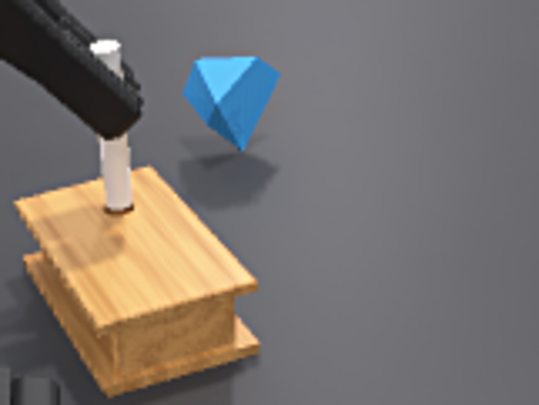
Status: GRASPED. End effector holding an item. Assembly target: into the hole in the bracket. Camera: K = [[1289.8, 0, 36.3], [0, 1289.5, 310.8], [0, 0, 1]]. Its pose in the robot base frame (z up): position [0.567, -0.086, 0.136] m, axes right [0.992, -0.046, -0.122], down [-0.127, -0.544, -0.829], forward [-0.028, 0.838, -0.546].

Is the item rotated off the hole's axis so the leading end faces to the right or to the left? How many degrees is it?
0 deg

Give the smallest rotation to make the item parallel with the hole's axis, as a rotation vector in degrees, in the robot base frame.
[0, 0, 0]

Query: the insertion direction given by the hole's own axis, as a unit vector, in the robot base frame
[0.00, 0.00, -1.00]
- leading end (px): [119, 202]
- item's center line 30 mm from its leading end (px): [105, 56]
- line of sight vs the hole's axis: 61 deg
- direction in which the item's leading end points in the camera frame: [0.12, 0.83, 0.54]
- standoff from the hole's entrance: 1.1 mm
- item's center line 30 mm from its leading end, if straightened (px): [104, 56]
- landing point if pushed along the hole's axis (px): [119, 207]
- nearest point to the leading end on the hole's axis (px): [118, 202]
